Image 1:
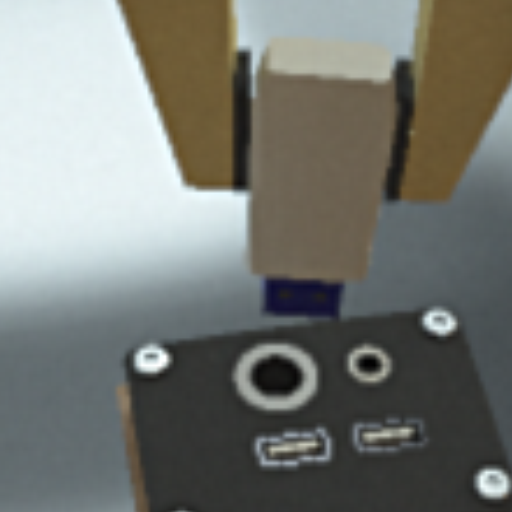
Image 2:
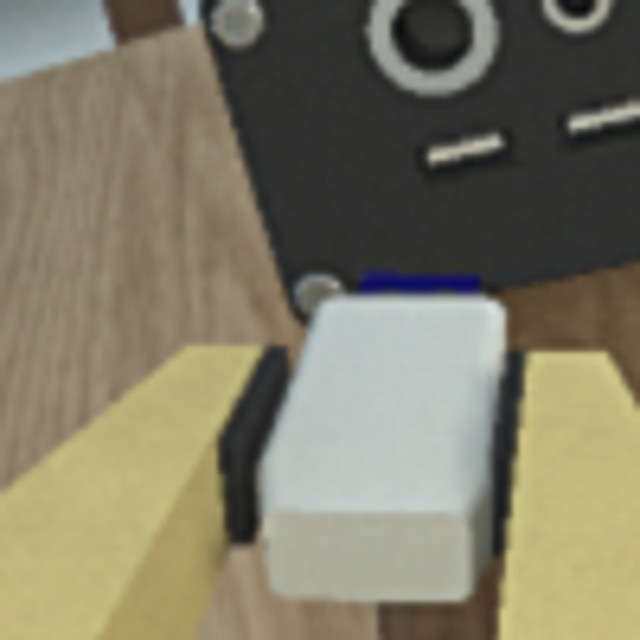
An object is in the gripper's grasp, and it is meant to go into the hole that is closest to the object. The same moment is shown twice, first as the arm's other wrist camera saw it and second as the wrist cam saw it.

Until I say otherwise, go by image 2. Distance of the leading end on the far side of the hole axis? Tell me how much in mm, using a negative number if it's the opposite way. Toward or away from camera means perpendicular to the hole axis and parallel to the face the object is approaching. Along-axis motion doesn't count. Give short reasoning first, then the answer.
Image 2: leading end at (422, 293), hole at (466, 157)
Image 1: leading end at (300, 307), hole at (294, 448)
Let g be the gap along the axis, d the offset away from image 2's camera, and s the offset to the right in image 2
s ≈ -1.0 mm
In image 2 it looks 14.7 mm out along the axis: 0.31 g + 0.95 d + 0.01 s = 14.7
In image 1 it looks 22.6 mm out along the axis: 0.52 g - 0.84 d - 0.18 s = 22.6
Solving: g = 44.6 mm, d = 0.9 mm
Final answer: 0.9
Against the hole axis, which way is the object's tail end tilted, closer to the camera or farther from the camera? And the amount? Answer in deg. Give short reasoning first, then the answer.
Leading end at (422, 293)
50 mm back along its center line: (367, 556)
If it were straight, that would be at (353, 558)
The difference has a component of 5.6 px closer to the camera
At about 11.3 px/mm, that's 5.6 / 11.3 = 0.5 mm
Its tail end leans asin(0.5 / 50) = 1° that way, so its leading end points farther from the camera
Final answer: 1° closer
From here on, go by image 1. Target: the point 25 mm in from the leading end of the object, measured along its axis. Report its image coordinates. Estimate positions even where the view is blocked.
(313, 197)
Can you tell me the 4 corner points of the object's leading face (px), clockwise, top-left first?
(262, 293), (338, 299), (338, 320), (261, 315)
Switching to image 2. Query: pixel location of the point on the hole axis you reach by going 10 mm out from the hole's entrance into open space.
(460, 181)
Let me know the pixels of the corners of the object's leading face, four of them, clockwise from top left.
(363, 272), (480, 272), (481, 313), (365, 312)
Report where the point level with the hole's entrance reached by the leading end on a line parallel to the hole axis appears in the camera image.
(457, 161)
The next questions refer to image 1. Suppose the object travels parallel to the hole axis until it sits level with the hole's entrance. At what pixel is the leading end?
(288, 450)
